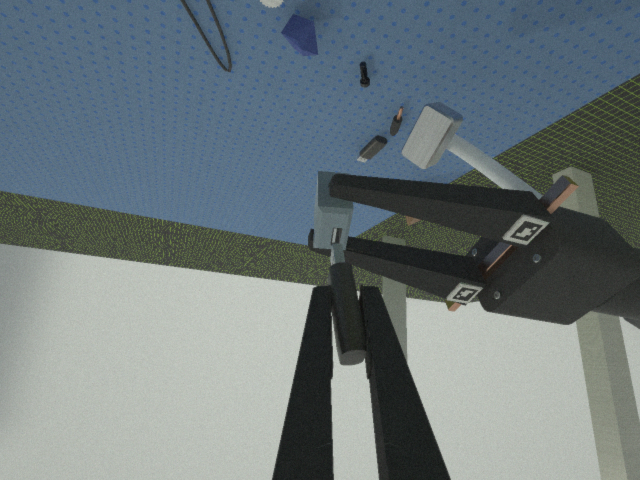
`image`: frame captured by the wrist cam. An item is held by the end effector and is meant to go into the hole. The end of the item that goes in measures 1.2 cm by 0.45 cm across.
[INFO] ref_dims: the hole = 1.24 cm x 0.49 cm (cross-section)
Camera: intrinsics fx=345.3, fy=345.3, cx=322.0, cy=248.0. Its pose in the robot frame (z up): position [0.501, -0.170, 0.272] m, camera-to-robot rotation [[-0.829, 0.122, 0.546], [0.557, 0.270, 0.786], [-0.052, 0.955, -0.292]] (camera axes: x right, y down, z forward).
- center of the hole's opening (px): x=336, y=236
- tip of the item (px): x=336, y=251
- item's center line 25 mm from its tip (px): x=343, y=298
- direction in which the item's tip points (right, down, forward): [-0.10, -0.80, 0.60]
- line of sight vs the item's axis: 54 deg

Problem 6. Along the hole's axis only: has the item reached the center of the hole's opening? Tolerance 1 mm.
no
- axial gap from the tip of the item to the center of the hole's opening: 19.4 mm
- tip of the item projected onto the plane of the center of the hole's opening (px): x=334, y=224

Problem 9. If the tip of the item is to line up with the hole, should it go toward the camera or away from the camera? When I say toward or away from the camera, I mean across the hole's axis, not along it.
away

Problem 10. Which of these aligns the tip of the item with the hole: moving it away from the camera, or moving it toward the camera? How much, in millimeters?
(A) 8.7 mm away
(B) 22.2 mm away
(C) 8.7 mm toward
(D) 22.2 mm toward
A

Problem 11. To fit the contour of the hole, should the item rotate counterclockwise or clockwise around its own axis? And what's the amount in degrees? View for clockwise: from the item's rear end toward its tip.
3 deg clockwise

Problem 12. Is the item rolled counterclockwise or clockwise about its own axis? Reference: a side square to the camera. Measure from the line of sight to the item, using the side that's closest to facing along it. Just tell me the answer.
clockwise

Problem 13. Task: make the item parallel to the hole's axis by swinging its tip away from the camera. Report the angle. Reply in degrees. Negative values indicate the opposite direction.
9

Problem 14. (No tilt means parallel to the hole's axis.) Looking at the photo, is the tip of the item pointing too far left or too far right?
It's pointing too far left.

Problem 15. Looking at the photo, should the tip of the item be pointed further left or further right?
It should be pointed further right.

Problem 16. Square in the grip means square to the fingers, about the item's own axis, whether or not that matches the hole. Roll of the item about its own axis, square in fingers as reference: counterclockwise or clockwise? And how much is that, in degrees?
3 deg clockwise

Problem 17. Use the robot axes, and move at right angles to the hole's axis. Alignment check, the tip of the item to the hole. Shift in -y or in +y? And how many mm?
7.0 mm +y

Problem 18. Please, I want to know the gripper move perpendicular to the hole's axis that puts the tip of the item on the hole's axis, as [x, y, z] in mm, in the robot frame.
[3.2, 7.0, 4.1]

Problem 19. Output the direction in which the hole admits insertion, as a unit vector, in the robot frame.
[0.31, 0.37, -0.88]
